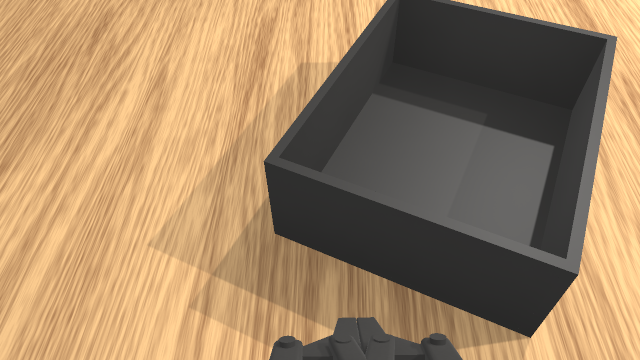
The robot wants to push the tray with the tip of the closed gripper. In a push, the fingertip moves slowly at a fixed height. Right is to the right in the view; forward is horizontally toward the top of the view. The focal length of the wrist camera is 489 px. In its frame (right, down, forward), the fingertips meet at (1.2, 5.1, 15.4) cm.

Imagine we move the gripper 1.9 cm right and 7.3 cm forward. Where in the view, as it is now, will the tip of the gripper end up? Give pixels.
(393, 168)

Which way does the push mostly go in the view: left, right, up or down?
up

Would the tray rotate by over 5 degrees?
Yes
